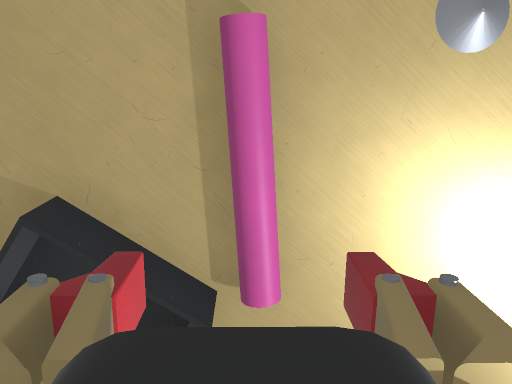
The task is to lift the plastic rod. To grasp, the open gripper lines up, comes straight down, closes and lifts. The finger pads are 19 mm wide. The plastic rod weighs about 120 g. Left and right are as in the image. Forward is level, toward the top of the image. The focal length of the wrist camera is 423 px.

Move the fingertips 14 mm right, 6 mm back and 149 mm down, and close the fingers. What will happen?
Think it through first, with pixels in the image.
Open fingertips: (218, 189) and (314, 190)
Their height above the table: 25 mm
Way in: clear.
The fingers overlap it by 5 mm from their tips.
They meet a corner or a slope.
That's too steep for friction to hold.
Answer: It slips out as the fingers close.
